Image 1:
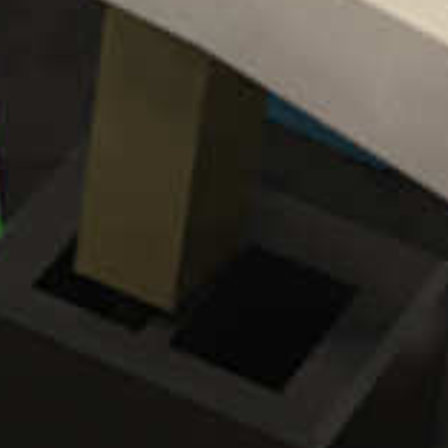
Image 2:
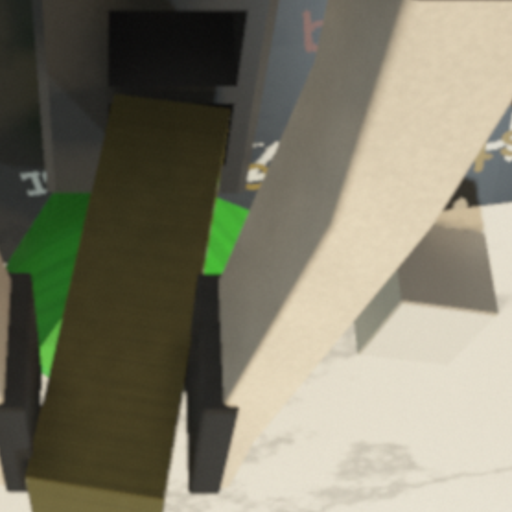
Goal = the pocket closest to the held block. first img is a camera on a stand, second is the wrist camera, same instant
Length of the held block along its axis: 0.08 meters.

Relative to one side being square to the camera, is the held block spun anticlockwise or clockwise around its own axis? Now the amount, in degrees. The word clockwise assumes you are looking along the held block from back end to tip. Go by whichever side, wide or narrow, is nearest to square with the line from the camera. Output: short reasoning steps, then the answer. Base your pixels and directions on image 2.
Across its tip, its midline runs from (114, 122) to (226, 137)
Square to the camera, that would run from (114, 118) to (225, 140)
So it's rolled about 5° anticlockwise
=> 5 degrees anticlockwise

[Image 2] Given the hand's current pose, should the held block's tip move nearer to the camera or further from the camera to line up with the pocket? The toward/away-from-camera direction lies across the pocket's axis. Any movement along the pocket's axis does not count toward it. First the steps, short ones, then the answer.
Image 2: tip at (169, 129), pocket at (168, 135)
Image 1: tip at (160, 255), pocket at (127, 258)
Let g be the gap along the axis, d the offset away from image 2's camera, and s the offset to the right in image 2
s ≈ 0.3 mm
In image 2 it looks -1.0 mm out along the axis: 0.75 g + 0.67 d = -1.0
In image 1 it looks 4.7 mm across the axis (right is positive): -0.91 d - 0.42 s = 4.7
Solving: g = 3.4 mm, d = -5.3 mm
=> Further

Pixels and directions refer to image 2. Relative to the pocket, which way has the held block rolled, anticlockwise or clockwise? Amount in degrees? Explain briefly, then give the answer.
Across its tip, its midline runs from (114, 122) to (226, 137)
Matched to the pocket, that would run from (114, 122) to (226, 137)
So it's rolled about 0°
=> 0 degrees
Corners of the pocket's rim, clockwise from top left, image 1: (116, 187), (224, 231), (139, 334), (29, 286)
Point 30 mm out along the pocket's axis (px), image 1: (133, 101)
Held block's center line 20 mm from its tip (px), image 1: (177, 138)
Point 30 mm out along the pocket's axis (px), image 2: (171, 259)
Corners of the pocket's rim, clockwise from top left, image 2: (107, 102), (234, 102), (225, 165), (107, 165)
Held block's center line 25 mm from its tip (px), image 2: (149, 233)
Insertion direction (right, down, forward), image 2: [0.02, -0.90, 0.43]
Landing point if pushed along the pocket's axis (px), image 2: (169, 116)
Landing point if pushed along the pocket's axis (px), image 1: (160, 272)

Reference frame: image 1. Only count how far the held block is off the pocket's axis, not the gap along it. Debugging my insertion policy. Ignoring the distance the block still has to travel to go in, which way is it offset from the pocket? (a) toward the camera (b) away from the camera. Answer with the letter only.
a

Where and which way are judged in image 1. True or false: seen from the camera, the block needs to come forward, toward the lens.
False
